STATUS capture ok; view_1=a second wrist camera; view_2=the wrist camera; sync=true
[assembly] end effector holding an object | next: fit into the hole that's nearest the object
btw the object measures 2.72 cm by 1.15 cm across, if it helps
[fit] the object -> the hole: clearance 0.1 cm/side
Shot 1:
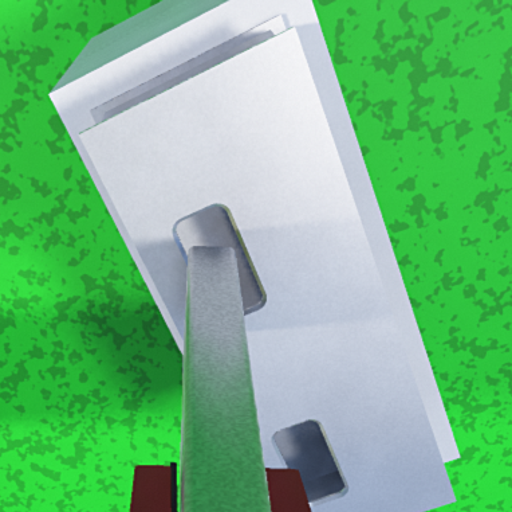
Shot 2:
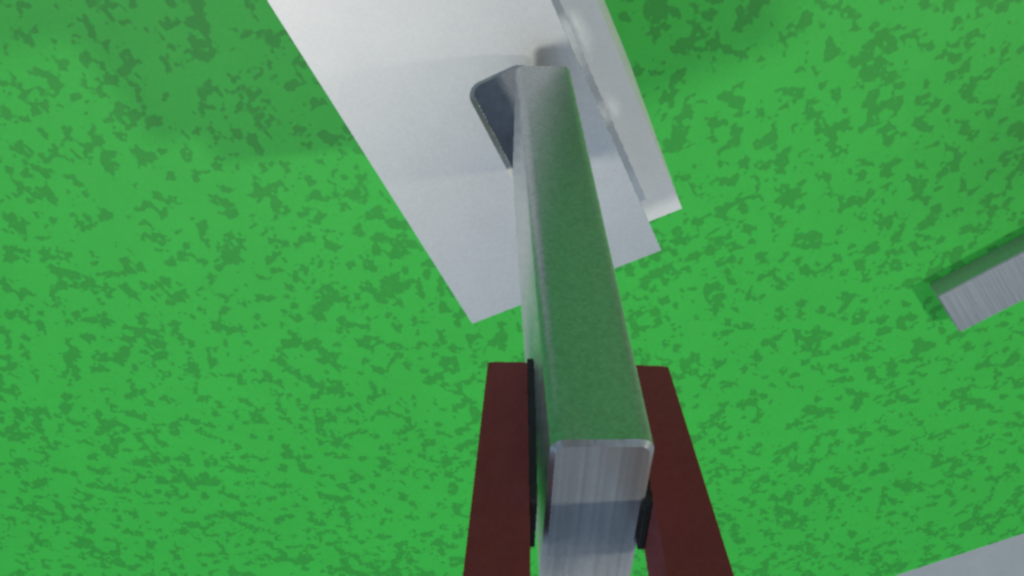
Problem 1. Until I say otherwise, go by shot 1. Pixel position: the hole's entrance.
(220, 265)

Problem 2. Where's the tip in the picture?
(208, 298)

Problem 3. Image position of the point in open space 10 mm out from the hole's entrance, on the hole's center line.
(222, 281)

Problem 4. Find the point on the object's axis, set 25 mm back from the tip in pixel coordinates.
(210, 341)

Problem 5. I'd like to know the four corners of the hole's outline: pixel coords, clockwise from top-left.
(172, 226), (223, 203), (266, 303), (218, 322)

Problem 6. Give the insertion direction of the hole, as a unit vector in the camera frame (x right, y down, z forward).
[0.02, -0.53, 0.85]

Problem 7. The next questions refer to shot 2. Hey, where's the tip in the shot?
(540, 124)

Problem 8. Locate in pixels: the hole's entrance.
(524, 133)

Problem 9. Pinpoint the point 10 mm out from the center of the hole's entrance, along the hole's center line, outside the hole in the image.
(526, 152)

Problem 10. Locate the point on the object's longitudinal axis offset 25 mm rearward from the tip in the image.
(547, 181)

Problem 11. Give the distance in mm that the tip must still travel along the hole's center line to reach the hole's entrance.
7.7 mm

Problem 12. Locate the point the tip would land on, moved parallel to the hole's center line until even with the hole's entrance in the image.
(538, 110)

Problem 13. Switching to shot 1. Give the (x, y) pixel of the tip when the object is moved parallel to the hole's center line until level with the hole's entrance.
(207, 285)

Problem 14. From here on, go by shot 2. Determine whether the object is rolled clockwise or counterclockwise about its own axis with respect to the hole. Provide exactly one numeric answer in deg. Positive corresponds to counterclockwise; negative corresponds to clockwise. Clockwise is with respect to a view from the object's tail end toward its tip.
-27

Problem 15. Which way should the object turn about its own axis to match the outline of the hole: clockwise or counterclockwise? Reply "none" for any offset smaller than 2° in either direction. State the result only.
counterclockwise

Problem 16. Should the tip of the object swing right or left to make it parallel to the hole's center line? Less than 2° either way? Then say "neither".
neither

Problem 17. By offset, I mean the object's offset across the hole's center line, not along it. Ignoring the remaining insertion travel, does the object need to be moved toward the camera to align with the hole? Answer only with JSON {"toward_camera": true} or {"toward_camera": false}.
{"toward_camera": false}

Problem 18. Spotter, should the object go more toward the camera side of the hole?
No

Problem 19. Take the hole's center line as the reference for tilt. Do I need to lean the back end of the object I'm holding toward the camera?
Yes.

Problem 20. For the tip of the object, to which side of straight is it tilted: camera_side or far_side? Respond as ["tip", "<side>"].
["tip", "camera_side"]

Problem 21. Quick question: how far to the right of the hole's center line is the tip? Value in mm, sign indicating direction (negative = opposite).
3.6

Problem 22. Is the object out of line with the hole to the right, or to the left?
right

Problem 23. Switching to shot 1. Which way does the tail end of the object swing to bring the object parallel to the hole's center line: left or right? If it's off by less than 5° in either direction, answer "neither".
neither
